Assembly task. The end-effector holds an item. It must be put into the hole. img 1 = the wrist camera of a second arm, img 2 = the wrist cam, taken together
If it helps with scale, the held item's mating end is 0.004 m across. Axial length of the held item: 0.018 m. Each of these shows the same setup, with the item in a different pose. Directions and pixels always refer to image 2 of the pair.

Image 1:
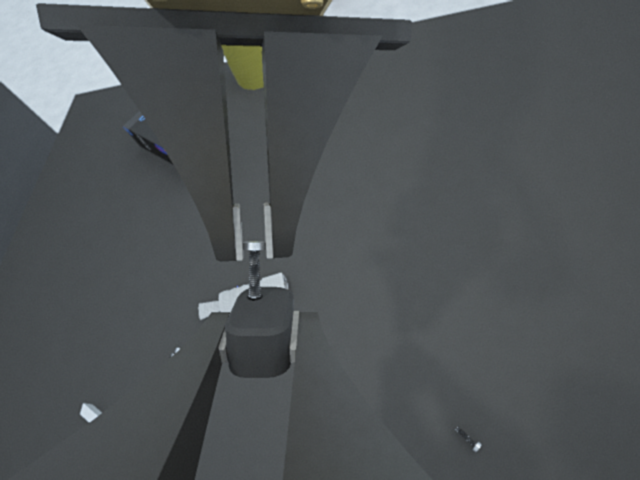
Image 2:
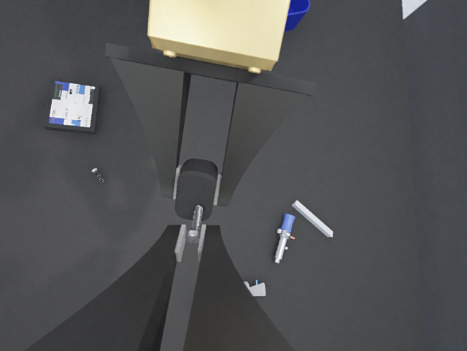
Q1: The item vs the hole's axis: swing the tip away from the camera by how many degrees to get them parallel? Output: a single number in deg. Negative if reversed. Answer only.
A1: 19

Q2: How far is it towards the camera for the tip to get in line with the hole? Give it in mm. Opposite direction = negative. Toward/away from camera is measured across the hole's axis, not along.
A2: -1.2

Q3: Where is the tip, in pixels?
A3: (199, 207)

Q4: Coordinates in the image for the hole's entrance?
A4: (199, 209)

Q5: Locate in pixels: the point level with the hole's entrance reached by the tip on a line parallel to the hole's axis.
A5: (199, 206)

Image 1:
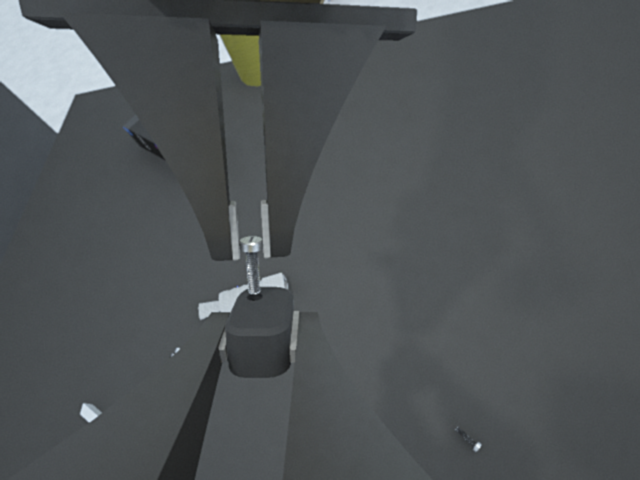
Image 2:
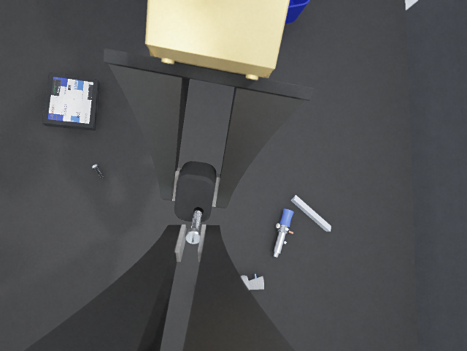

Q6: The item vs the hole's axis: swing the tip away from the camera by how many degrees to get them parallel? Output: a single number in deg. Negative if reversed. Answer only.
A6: 0

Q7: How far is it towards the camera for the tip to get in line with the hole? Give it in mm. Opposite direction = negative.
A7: 0.0

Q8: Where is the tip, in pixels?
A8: (198, 213)

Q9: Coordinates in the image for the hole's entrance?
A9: (198, 211)

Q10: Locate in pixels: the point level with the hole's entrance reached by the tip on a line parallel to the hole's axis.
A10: (198, 211)

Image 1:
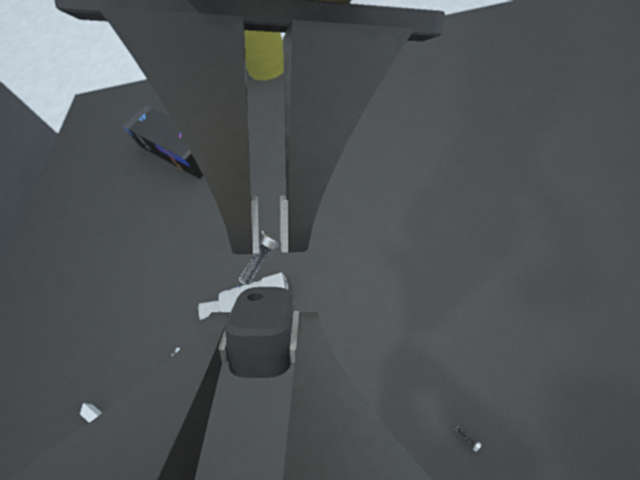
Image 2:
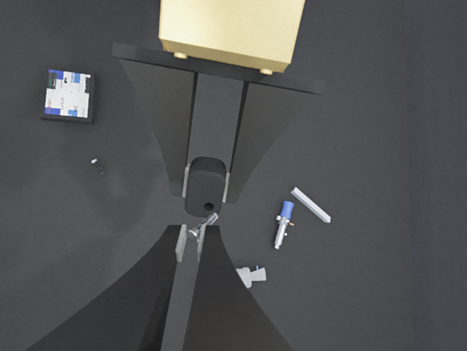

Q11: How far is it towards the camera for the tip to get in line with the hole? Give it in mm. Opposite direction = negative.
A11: 1.3

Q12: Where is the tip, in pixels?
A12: (214, 215)

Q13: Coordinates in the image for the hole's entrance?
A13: (208, 206)

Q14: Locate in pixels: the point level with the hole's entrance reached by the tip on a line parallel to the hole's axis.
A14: (215, 209)

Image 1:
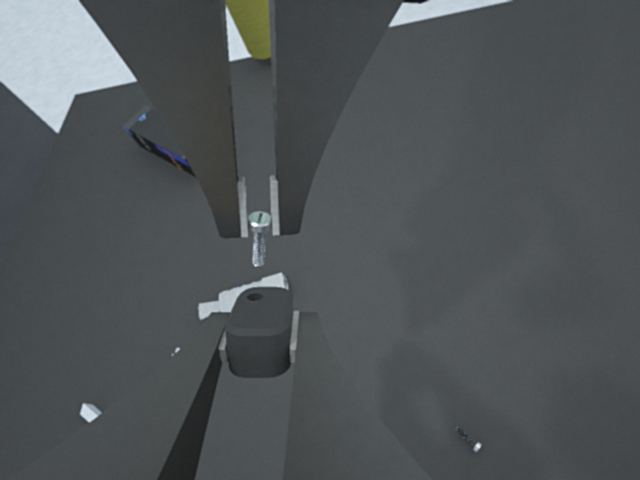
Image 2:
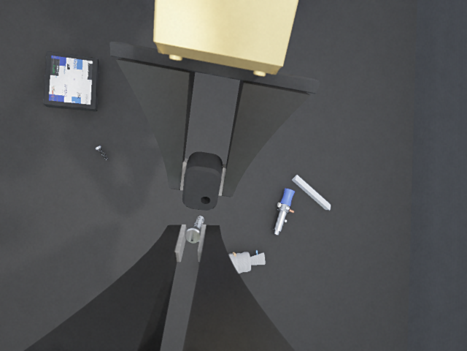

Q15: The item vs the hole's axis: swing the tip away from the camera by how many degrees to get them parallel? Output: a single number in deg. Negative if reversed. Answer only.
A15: -19

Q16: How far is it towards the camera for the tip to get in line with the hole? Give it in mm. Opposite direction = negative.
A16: 3.9

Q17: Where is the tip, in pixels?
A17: (200, 219)

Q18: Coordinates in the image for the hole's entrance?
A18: (205, 200)

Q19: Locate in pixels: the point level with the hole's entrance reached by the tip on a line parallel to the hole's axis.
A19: (202, 205)

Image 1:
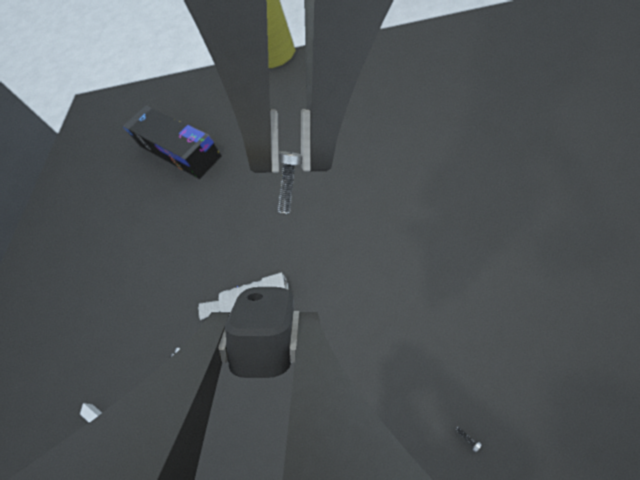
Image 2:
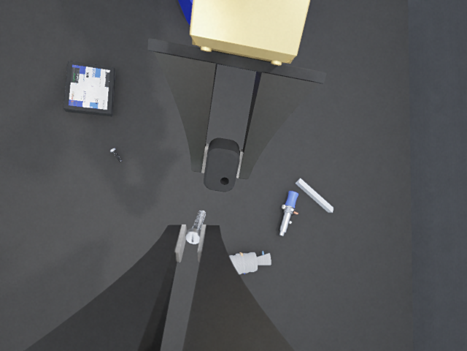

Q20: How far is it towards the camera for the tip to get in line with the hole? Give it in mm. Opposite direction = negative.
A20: 2.3

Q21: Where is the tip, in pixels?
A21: (202, 213)

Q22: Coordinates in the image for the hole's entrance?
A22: (224, 181)

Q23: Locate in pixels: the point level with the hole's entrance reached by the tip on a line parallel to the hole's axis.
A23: (206, 182)

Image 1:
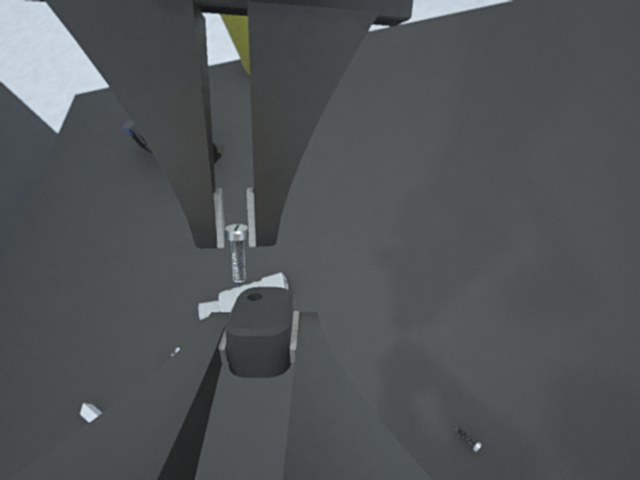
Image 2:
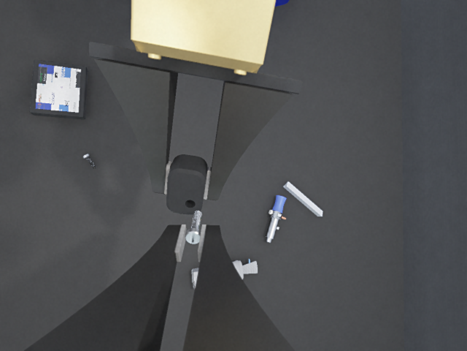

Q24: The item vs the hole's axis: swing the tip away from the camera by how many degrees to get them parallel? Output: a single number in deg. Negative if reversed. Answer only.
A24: -3

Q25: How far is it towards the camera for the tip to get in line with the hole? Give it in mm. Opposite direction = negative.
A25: 0.5

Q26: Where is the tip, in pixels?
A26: (198, 213)

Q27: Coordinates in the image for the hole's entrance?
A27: (190, 203)

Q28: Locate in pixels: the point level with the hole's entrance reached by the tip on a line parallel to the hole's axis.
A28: (199, 206)
